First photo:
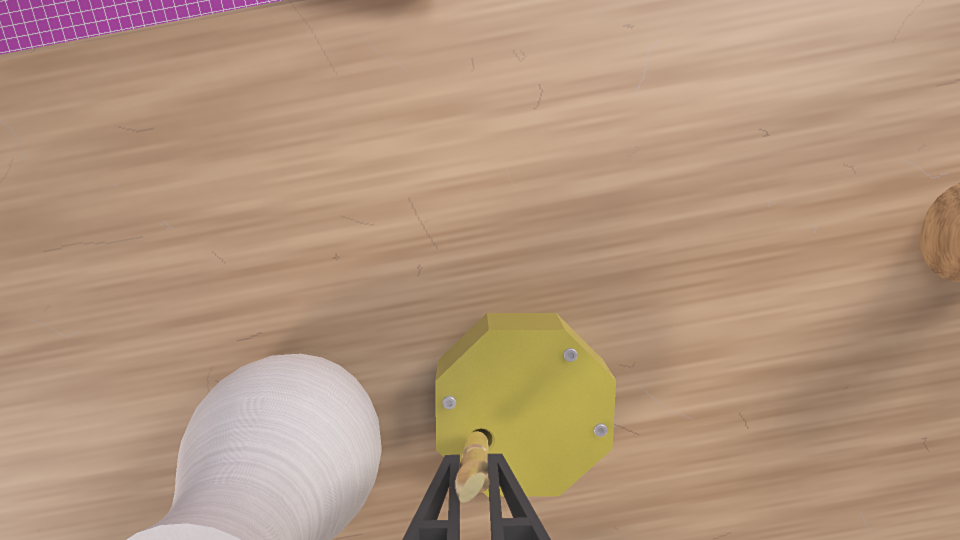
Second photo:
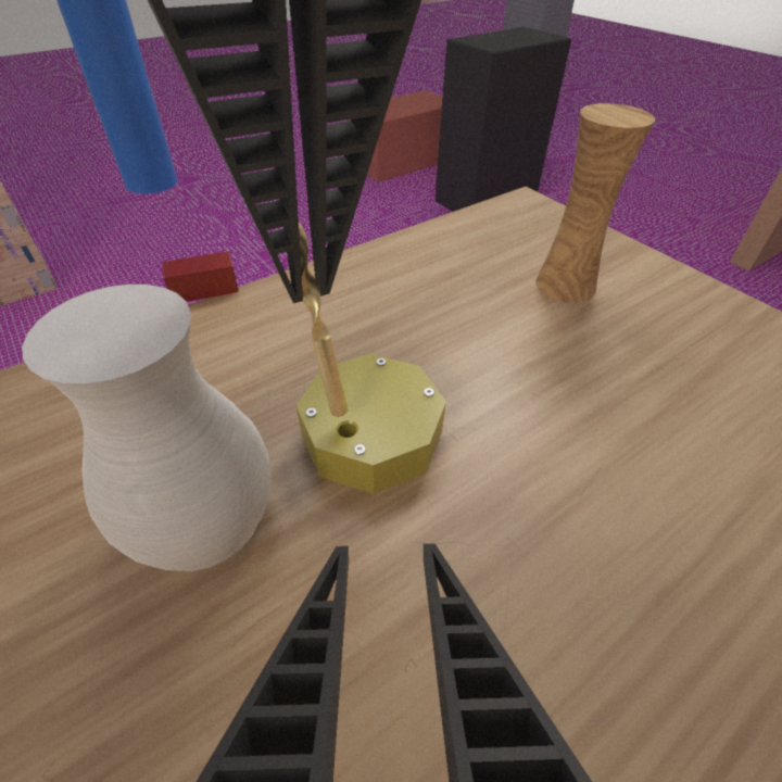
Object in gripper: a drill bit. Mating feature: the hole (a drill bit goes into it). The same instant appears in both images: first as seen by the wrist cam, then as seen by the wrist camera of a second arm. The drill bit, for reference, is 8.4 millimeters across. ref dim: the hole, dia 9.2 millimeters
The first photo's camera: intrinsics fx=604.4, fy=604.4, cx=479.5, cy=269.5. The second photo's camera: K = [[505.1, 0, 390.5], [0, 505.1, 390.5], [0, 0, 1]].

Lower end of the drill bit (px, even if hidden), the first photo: (477, 442)
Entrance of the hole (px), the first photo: (481, 440)
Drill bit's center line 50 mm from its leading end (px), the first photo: (474, 462)
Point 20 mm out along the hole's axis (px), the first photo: (482, 466)
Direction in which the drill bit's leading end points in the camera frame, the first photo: [0.01, 0.16, 0.99]
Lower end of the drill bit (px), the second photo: (340, 413)
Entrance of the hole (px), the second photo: (347, 429)
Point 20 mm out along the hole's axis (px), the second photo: (344, 400)
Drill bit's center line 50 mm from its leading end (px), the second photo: (315, 313)
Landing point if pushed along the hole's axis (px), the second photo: (341, 425)
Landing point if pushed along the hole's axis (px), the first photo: (476, 432)
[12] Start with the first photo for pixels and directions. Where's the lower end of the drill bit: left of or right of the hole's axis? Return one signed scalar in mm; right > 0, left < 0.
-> -1.6
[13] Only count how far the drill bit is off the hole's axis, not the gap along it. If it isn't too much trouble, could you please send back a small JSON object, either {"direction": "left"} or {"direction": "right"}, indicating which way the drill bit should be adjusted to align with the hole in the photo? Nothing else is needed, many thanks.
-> {"direction": "right"}
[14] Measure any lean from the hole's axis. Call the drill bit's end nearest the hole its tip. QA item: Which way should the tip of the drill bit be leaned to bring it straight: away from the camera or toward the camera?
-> The tip should be leaned 21° toward the camera.
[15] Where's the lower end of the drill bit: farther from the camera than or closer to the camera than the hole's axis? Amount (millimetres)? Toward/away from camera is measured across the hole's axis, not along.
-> Closer, 3.7 mm
